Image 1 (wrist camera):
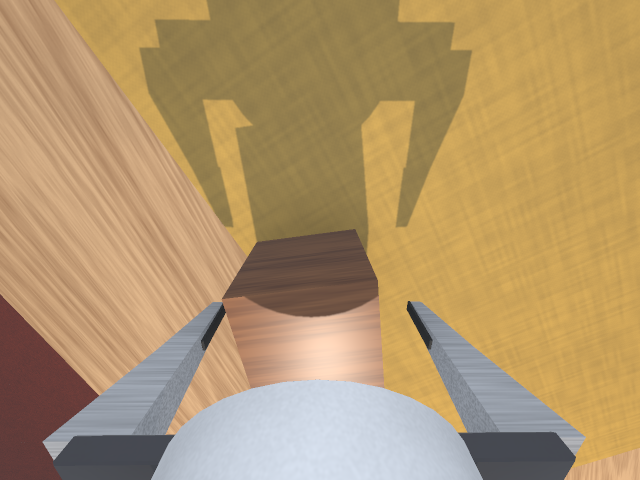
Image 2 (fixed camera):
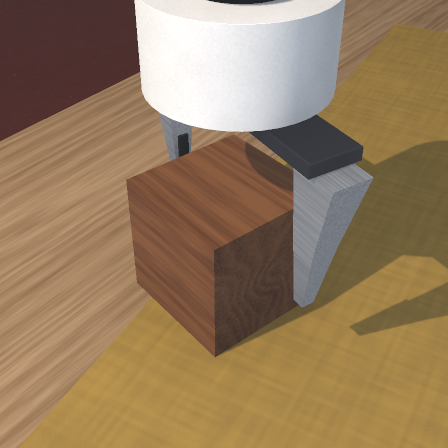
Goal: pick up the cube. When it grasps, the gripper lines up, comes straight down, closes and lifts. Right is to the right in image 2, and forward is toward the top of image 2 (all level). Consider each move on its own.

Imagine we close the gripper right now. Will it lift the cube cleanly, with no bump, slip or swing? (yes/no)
yes

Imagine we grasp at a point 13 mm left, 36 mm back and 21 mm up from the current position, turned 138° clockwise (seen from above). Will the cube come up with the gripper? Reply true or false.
false

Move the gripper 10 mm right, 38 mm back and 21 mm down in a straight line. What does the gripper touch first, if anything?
The cube

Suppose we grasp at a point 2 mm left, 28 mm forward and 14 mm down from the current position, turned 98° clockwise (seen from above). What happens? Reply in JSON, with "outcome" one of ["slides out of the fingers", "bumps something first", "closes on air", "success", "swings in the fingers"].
{"outcome": "bumps something first"}

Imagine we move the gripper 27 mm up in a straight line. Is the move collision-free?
Yes.

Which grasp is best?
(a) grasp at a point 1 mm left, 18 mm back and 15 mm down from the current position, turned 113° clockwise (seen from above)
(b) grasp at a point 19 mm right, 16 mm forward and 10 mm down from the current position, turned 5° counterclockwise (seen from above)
(b)
